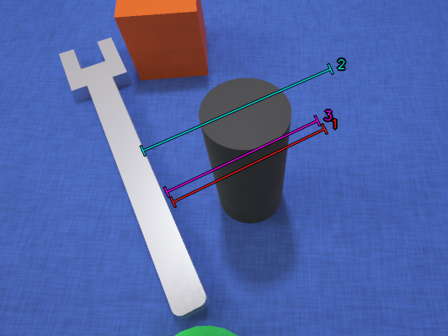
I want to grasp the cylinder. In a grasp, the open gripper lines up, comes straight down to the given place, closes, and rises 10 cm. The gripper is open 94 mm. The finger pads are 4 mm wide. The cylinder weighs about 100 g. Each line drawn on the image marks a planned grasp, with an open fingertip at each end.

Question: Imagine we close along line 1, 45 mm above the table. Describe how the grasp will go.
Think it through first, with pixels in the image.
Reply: Open fingertips: [173, 202] and [324, 129]
Way in: clear.
The fingers overlap it by 36 mm from their tips.
Width at the pads: 40 mm
Once gripped, the pads press on it about 5° from head-on.
Weight: about 100 g
Center of mass: [248, 161], 5 mm horizontally from the middle of where it's gripped
The pads can hold that.
Answer: It's held firmly, and lifts cleanly.
